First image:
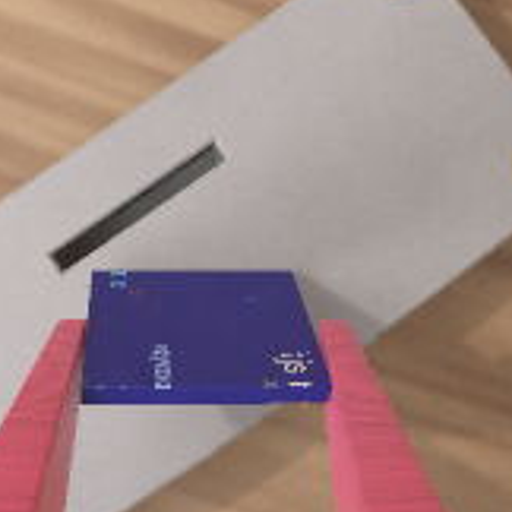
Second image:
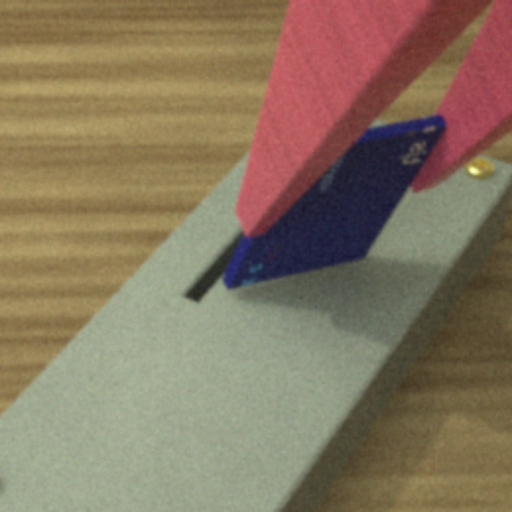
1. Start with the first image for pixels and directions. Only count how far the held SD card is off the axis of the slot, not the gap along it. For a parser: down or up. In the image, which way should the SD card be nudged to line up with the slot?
up

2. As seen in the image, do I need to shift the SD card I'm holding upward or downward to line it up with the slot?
upward

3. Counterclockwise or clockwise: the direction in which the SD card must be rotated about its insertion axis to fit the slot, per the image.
counterclockwise

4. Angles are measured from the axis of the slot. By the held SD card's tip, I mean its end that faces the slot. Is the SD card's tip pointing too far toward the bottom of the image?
No

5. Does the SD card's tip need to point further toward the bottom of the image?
Yes

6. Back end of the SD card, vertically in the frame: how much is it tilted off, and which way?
19°, down

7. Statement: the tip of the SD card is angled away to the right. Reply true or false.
false

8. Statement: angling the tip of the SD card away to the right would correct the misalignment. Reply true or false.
true

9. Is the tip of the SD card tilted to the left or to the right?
The tip is tilted to the left.

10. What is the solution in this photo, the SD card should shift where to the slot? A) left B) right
A

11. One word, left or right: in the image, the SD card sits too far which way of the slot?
right

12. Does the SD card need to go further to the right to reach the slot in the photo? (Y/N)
N
